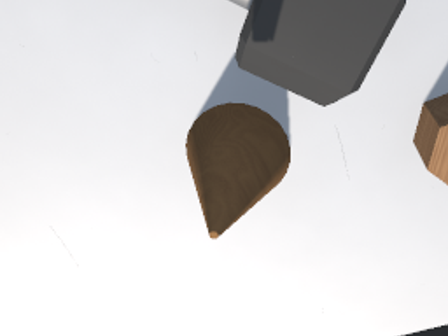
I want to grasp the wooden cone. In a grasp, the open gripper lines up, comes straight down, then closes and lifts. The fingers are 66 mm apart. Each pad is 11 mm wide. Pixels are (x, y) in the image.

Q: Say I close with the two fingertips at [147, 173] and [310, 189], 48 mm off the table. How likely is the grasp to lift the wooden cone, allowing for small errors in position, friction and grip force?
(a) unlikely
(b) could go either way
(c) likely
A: b
